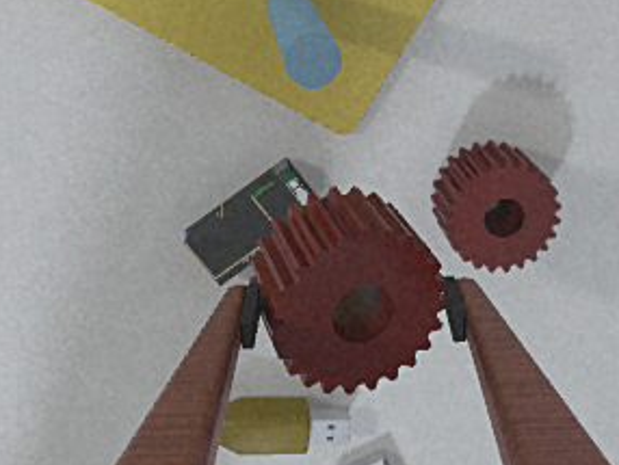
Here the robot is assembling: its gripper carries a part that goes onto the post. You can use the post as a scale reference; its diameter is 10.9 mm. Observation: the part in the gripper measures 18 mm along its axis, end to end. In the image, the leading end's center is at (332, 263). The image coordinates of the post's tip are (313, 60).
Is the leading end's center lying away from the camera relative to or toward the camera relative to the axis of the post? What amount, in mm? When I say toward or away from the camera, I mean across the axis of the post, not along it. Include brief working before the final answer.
Leading end at (332, 263), post at (313, 60)
Gap along the axis ≈ 8.9 mm
Pushed straight on, it lands at (326, 243)
Its miss has a component of 176.6 px away from the camera
Scale that way ≈ 4.83 px/mm
Offset = 176.6 / 4.83 = 36.6 mm
=> 36.6 mm away
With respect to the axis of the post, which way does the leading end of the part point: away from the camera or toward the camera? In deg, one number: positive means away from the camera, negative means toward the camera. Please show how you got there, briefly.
If it were straight, the part would be seen about 27° from end-on
It's seen about 35° from end-on
Its tail end leans 35 - 27 = 8° away from the camera, so its leading end points toward the camera
=> -8
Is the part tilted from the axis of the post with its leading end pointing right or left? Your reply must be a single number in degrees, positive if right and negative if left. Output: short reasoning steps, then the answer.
Leading end at (332, 263)
10 mm back along its center line: (349, 291)
If it were straight, that would be at (339, 288)
The difference has a component of 8.4 px right
At about 5.6 px/mm, that's 8.4 / 5.6 = 1.5 mm
Its tail end leans asin(1.5 / 10) = 9° that way, so its leading end points left
=> -9
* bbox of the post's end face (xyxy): [284, 32, 341, 88]
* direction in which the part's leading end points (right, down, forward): [-0.32, -0.29, 0.90]
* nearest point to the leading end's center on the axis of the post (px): (318, 72)
